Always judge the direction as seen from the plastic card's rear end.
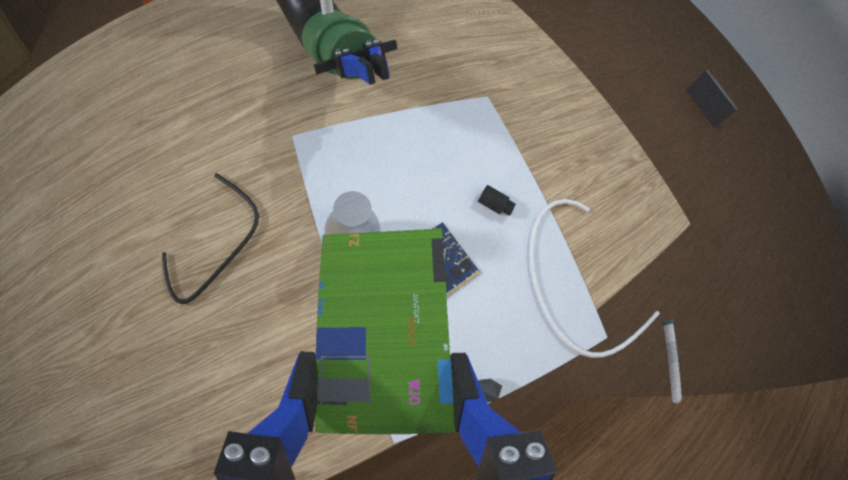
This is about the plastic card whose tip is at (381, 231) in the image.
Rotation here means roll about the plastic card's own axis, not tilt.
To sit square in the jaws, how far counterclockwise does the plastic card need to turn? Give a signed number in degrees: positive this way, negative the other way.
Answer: -8
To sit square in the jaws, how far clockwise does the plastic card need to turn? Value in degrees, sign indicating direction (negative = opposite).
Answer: 8
